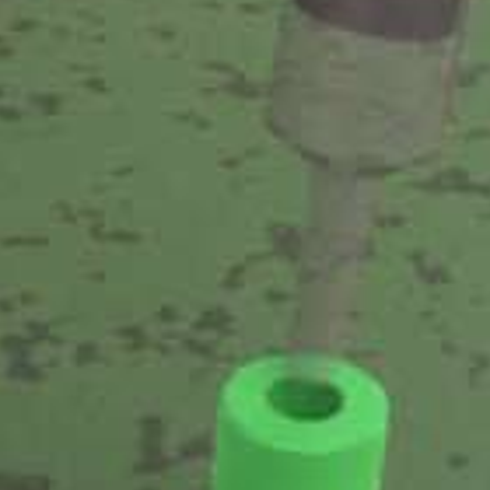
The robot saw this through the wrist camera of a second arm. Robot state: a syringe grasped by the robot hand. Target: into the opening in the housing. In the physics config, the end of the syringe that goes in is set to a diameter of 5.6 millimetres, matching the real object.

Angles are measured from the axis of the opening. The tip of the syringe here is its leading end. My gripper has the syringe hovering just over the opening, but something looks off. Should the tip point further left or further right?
Further right.
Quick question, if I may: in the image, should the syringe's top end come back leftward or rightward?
It should come back 4° leftward.
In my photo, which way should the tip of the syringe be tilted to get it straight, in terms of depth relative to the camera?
Away from the camera
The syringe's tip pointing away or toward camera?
toward
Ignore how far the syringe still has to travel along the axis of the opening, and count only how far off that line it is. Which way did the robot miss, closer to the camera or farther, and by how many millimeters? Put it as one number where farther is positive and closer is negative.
+2.0 mm
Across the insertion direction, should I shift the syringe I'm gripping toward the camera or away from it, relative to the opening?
I should shift it toward the camera.
